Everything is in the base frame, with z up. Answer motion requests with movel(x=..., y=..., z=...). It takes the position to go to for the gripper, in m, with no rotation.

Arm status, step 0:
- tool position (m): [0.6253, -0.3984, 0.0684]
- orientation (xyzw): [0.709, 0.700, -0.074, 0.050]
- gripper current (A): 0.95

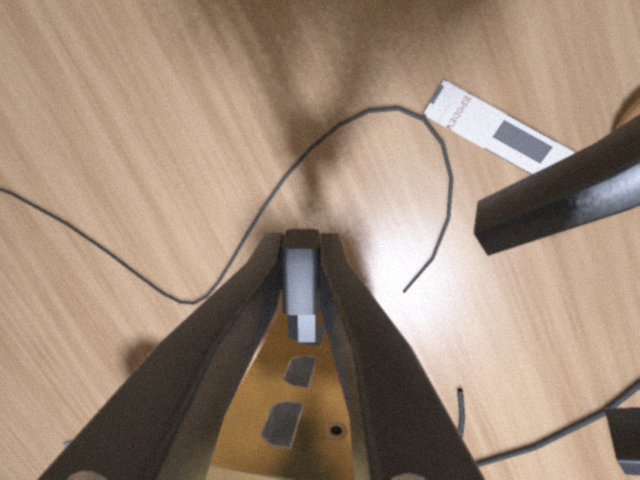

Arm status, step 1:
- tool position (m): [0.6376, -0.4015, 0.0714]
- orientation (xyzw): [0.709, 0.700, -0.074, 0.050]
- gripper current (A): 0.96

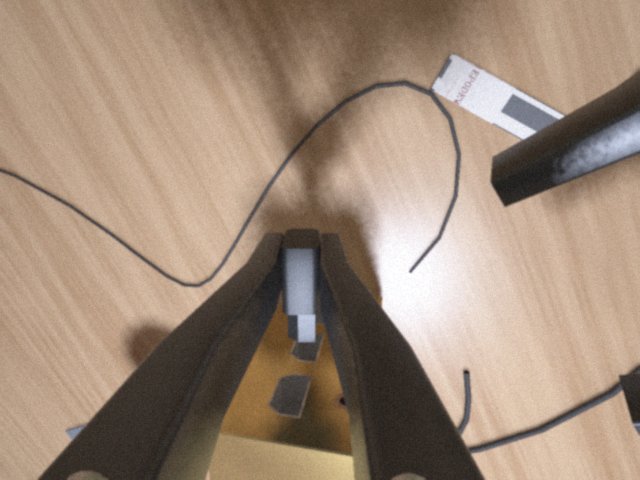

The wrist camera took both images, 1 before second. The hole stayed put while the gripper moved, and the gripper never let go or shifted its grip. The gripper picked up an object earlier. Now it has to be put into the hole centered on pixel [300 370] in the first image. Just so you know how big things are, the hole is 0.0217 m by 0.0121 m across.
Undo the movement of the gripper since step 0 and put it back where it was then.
movel(x=0.6253, y=-0.3984, z=0.0684)
